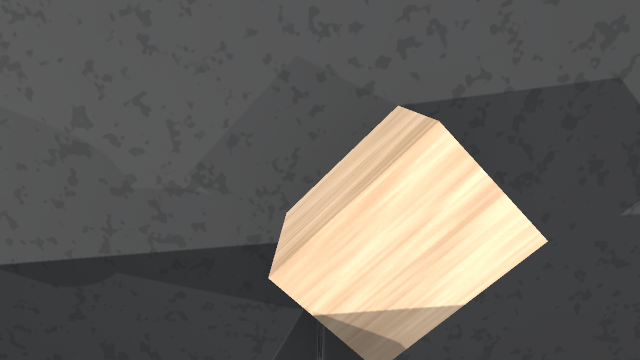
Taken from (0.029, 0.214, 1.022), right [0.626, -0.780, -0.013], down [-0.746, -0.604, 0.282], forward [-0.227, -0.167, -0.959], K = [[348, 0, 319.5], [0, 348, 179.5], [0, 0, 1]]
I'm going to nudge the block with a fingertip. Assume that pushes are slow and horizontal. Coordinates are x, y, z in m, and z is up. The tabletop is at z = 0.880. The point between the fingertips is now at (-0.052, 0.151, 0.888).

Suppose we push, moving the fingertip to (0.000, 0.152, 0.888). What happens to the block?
It slides, and turns counterclockwise by about 40° (seen from above).

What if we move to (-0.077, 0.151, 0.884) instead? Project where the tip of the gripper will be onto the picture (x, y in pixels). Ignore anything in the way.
(288, 343)

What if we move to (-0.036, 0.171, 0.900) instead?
(306, 280)

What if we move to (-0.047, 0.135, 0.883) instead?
(353, 318)
